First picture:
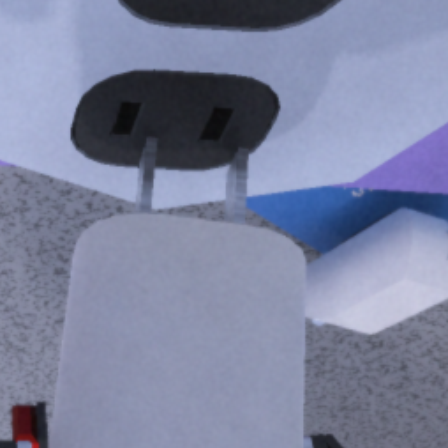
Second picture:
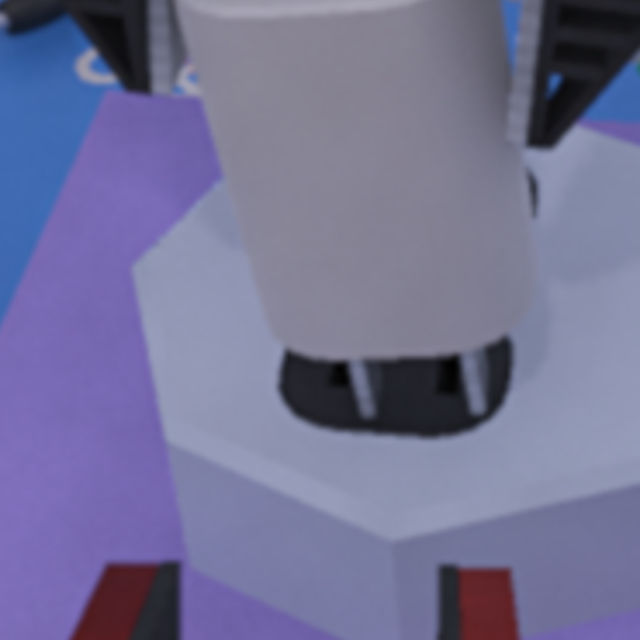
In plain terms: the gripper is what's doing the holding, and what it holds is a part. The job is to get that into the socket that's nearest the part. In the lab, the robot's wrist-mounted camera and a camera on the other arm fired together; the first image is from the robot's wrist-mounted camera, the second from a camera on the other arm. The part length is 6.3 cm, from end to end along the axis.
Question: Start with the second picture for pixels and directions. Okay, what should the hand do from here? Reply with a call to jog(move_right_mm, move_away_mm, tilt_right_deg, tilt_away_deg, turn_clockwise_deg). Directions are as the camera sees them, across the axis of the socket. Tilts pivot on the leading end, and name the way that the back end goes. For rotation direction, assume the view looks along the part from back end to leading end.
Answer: jog(-3.3, 6.3, 6, -1, 3)
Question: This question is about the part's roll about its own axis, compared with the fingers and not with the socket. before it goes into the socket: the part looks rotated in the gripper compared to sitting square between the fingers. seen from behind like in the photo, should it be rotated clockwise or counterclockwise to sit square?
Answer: clockwise
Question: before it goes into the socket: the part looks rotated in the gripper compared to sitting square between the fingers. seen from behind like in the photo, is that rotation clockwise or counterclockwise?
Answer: counterclockwise
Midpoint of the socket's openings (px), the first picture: (171, 123)
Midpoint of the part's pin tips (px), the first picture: (192, 153)
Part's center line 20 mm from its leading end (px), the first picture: (183, 273)
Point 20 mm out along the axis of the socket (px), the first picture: (177, 247)
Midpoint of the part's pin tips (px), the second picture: (426, 397)
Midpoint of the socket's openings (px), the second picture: (396, 365)
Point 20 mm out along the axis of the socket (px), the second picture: (387, 241)
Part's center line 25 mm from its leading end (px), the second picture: (392, 237)
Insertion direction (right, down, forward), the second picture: [0.01, 0.76, 0.65]
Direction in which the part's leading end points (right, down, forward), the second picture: [0.12, 0.76, 0.64]
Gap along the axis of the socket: 0.0009 m
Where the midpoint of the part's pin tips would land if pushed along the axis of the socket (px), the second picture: (426, 402)
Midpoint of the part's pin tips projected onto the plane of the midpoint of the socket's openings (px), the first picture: (192, 148)
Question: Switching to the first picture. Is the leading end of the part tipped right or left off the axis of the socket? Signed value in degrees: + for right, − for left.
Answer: 6
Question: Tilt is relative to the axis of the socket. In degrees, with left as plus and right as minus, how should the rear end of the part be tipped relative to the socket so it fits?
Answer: -6°
